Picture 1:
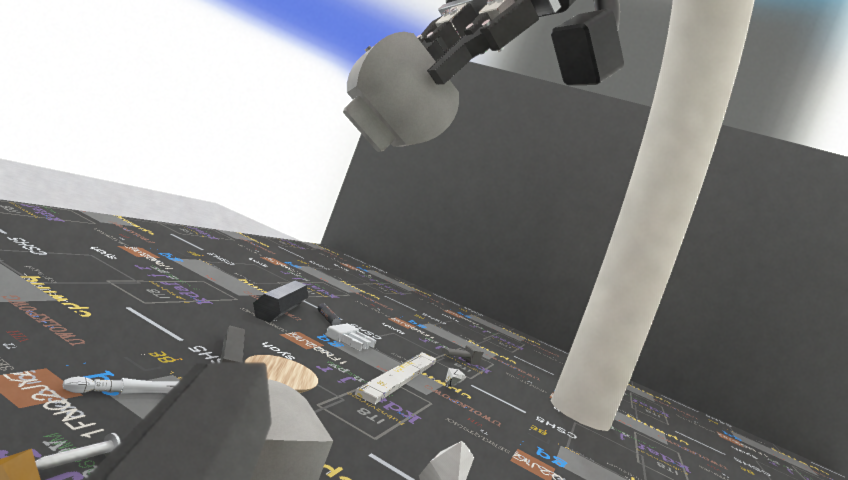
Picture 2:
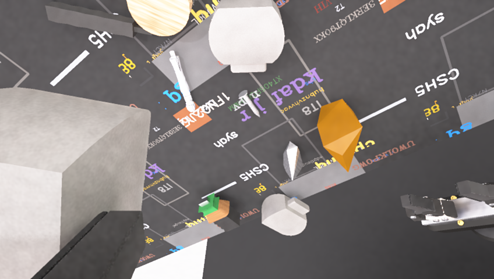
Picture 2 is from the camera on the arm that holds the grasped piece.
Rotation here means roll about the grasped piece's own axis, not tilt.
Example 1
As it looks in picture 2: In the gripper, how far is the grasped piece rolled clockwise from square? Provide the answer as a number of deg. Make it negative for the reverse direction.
11

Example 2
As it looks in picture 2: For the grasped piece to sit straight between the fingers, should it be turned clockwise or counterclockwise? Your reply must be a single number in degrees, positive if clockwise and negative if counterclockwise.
-11
